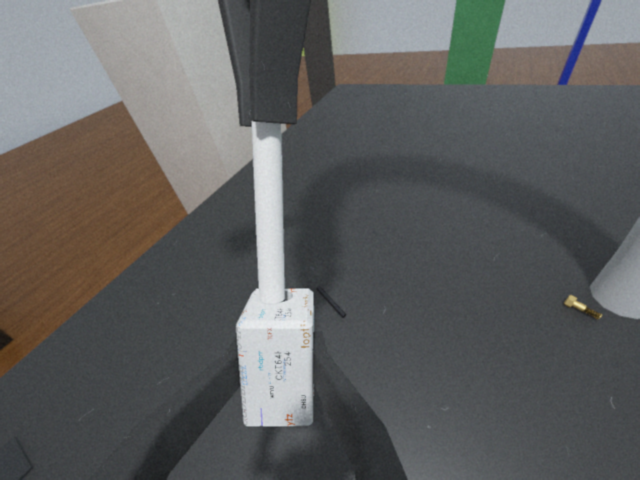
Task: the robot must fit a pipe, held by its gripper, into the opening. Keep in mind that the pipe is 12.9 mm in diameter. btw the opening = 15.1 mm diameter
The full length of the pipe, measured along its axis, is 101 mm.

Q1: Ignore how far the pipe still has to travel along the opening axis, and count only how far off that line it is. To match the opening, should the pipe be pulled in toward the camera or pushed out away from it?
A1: Pushed out
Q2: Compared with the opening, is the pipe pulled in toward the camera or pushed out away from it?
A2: Pulled in
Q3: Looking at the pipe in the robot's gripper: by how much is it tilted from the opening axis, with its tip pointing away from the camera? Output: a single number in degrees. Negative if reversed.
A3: 0.1
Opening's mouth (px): (279, 296)
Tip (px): (272, 297)
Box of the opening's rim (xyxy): [264, 290, 293, 302]
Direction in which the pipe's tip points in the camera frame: [-0.01, 0.97, 0.25]
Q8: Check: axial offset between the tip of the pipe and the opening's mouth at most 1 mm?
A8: Yes
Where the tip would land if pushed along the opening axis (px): (272, 298)
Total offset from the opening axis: 4.4 mm
